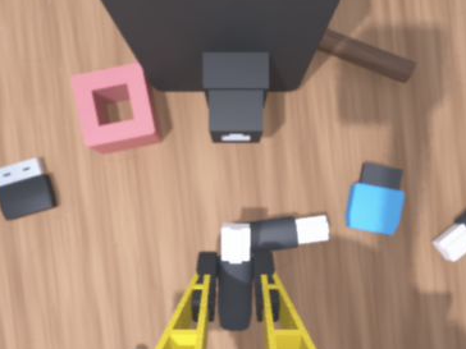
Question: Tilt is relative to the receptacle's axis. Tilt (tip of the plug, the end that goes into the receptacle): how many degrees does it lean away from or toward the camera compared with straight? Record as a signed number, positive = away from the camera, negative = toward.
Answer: -20°
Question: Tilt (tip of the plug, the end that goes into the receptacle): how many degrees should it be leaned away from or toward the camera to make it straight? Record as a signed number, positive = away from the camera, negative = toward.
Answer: 20°
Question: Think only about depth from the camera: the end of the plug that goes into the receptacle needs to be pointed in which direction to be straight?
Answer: Away from the camera
